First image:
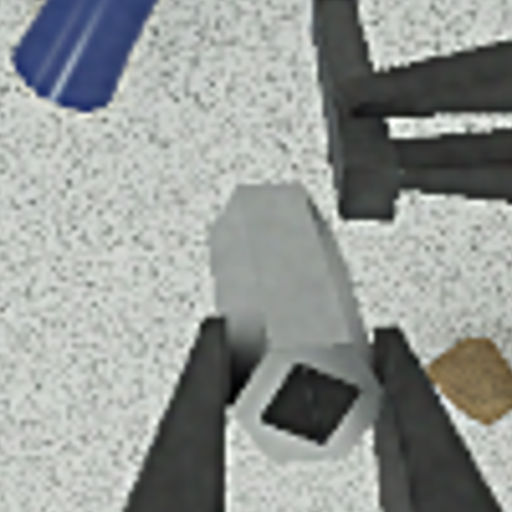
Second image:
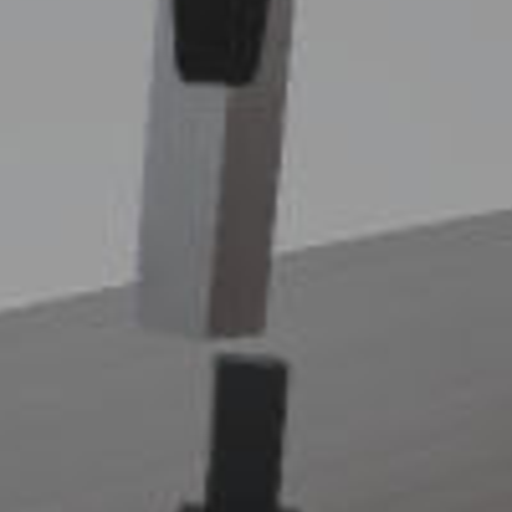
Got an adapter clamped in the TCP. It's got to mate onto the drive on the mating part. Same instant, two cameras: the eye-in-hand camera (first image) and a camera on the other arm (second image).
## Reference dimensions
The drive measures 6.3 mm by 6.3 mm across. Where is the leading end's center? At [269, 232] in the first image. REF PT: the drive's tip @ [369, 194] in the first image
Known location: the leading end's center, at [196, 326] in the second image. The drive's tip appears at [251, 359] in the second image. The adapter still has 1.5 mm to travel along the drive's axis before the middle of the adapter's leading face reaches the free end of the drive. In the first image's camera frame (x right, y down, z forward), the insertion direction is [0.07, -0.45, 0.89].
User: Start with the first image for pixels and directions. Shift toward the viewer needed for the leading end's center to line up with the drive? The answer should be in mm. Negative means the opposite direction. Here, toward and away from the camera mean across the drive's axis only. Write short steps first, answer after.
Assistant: The first image: leading end at [269, 232], drive at [369, 194]
The second image: leading end at [196, 326], drive at [251, 359]
Let g be the gap along the axis, d the offset away from the first image's camera, and s the offset to the right in the first image
s ≈ -11.1 mm
In the first image it looks 2.0 mm out along the axis: 0.45 g + 0.89 d + 0.08 s = 2.0
In the second image it looks 2.8 mm out along the axis: 0.99 g - 0.04 d - 0.12 s = 2.8
Solving: g = 1.6 mm, d = 2.4 mm
Answer: 2.4
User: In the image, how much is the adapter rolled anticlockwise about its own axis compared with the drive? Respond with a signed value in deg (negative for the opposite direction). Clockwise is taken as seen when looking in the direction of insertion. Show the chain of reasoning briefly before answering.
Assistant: Across its leading end, its midline runs from [220, 210] to [317, 254]
Matched to the drive, that would run from [214, 231] to [324, 233]
So it's rolled about 25° clockwise
Answer: -25
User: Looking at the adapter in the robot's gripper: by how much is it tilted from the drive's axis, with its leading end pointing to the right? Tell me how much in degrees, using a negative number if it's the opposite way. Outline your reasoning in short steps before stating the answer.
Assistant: Leading end at [269, 232]
30 mm back along its center line: [306, 387]
If it were straight, that would be at [273, 393]
The difference has a component of 32.9 px to the right
At about 11.43 px/mm, that's 32.9 / 11.43 = 2.9 mm
Its tail end leans asin(2.9 / 30) = 6° that way, so its leading end points to the left
Answer: -6
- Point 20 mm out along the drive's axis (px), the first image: [386, 288]
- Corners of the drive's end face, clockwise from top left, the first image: [343, 165], [401, 169], [394, 222], [337, 218]
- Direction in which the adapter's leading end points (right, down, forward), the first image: [-0.03, -0.43, 0.90]
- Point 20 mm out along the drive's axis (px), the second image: [264, 132]
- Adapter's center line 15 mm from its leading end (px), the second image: [210, 171]
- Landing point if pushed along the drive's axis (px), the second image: [195, 342]
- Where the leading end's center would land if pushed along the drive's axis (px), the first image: [269, 226]
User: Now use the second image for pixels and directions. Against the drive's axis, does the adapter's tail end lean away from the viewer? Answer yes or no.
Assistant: No
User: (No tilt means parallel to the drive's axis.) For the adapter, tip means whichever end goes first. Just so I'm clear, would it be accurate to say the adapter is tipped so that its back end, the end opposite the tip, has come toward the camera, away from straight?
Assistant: Yes
